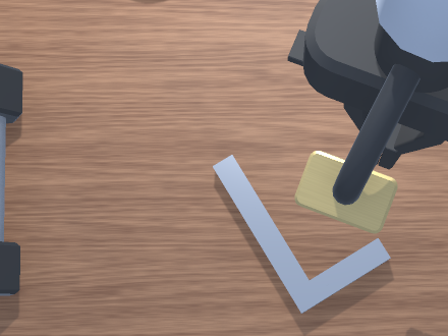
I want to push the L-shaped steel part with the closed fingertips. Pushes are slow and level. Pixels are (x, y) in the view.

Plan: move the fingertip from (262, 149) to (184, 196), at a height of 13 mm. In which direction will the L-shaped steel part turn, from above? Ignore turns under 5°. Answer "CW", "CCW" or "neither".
CCW
